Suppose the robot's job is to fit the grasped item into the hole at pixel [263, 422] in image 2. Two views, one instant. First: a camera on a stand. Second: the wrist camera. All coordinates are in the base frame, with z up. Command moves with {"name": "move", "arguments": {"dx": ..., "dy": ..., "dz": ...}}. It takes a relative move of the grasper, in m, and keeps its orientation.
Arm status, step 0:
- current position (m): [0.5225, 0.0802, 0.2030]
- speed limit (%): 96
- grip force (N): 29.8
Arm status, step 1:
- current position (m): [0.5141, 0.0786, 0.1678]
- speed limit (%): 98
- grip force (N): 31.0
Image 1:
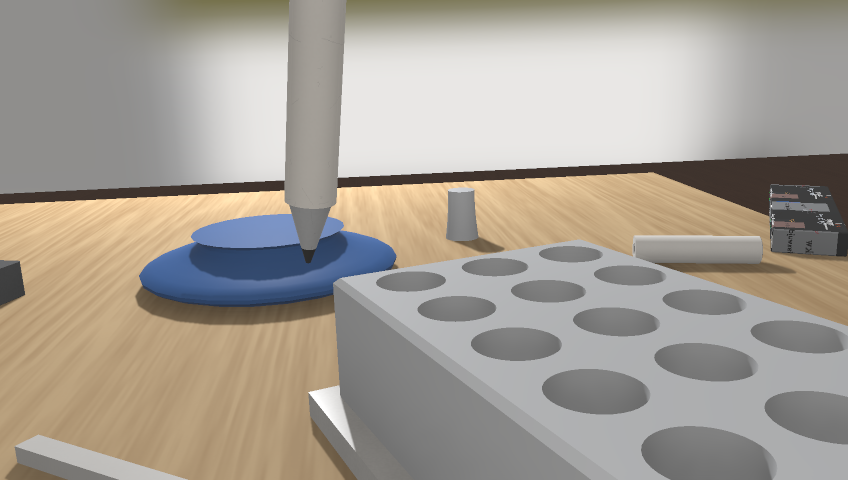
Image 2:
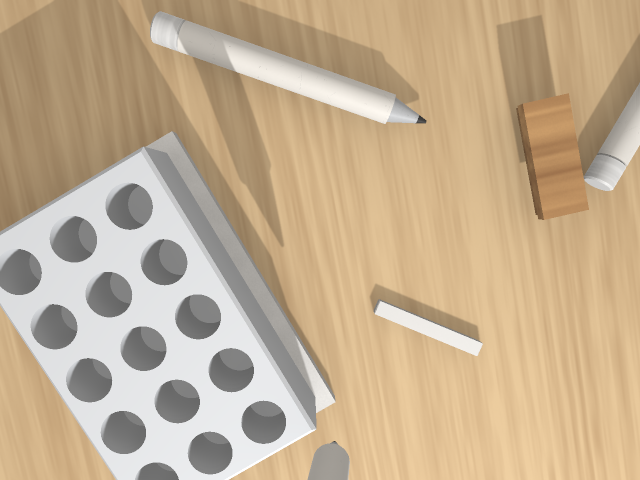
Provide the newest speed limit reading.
98%

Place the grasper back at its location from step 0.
{"name": "move", "arguments": {"dx": 0.0084, "dy": 0.0016, "dz": 0.0352}}

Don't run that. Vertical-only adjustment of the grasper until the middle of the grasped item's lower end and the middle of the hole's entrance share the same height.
{"name": "move", "arguments": {"dx": 0.0000, "dy": 0.0000, "dz": -0.0036}}
